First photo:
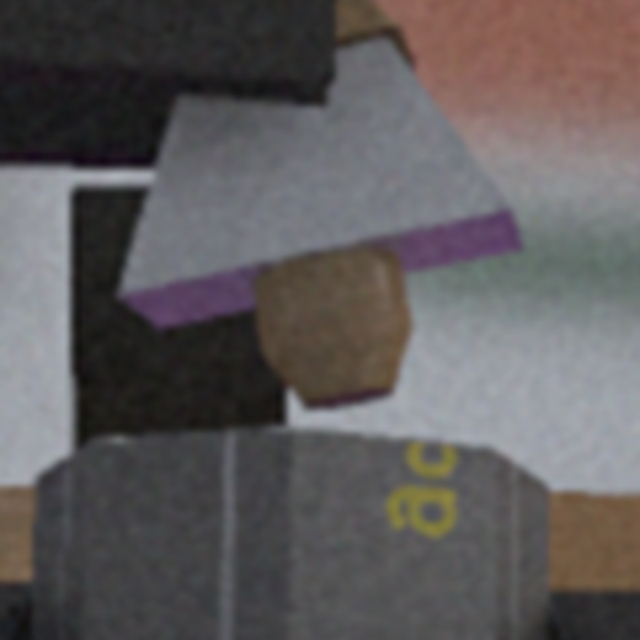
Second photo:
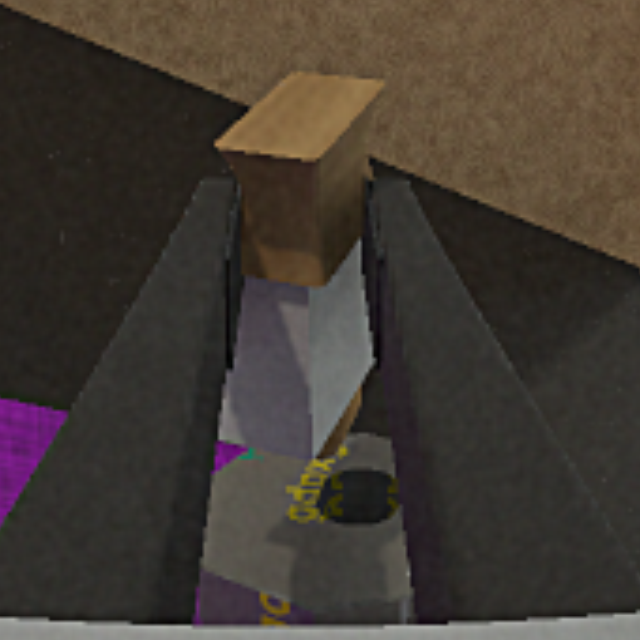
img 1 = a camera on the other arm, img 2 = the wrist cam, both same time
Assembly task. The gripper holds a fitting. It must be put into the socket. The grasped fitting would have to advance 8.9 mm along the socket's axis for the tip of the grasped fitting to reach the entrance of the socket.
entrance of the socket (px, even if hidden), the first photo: (337, 474)
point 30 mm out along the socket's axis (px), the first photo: (340, 189)
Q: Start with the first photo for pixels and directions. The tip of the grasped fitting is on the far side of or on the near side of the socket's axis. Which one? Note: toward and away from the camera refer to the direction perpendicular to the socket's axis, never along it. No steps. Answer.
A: far side
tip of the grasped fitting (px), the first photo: (348, 400)
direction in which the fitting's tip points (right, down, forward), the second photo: [0.05, 0.92, 0.39]
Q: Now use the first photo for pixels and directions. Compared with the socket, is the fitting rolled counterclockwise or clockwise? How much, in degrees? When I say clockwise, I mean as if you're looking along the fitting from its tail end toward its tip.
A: clockwise, 12°
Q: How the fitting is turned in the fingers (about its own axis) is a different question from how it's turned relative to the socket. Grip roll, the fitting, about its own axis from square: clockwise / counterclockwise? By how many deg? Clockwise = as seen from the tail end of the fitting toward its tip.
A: clockwise, 22°
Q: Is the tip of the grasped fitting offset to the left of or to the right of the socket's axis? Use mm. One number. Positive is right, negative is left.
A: 1
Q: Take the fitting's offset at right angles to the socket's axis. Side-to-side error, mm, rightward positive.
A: 1 mm
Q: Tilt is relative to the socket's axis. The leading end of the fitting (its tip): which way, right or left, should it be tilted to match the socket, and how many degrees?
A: Left, 10°
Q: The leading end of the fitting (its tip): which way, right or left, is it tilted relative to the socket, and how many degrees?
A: Right, 10°
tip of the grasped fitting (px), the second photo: (321, 440)
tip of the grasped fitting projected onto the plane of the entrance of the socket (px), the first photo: (347, 484)
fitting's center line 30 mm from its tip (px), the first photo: (301, 136)
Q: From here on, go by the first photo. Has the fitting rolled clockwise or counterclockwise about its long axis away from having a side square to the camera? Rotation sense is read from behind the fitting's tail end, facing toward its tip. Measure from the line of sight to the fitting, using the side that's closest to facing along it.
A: clockwise
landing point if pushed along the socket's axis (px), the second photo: (320, 488)
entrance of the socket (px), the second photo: (359, 496)
